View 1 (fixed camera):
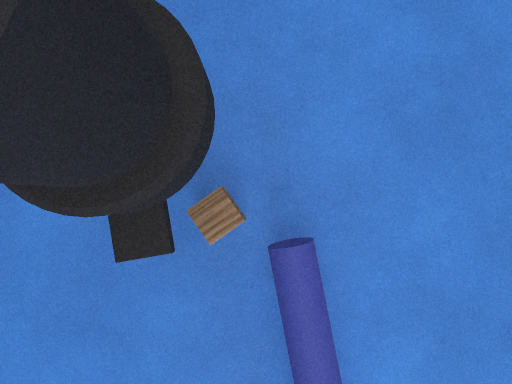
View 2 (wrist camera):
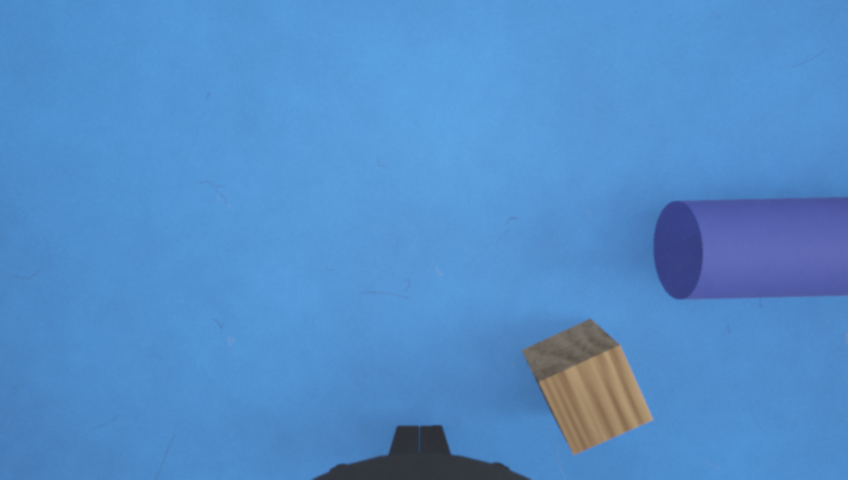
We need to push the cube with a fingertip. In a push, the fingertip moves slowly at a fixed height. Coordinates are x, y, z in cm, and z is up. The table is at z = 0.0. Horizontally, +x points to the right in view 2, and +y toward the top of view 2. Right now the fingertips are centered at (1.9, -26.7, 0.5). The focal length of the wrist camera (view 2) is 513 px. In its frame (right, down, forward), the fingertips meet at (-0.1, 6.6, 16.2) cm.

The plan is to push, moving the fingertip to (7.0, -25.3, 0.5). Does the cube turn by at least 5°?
Yes.
